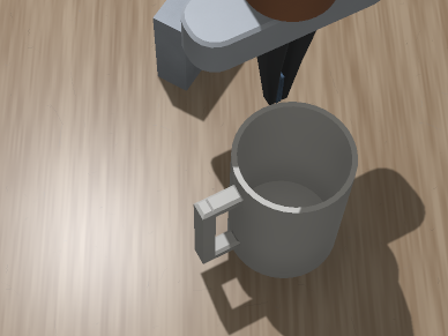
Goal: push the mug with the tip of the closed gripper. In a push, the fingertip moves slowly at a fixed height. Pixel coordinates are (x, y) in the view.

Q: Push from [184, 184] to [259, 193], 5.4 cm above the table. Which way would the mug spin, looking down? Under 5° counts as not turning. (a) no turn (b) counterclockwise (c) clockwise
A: a
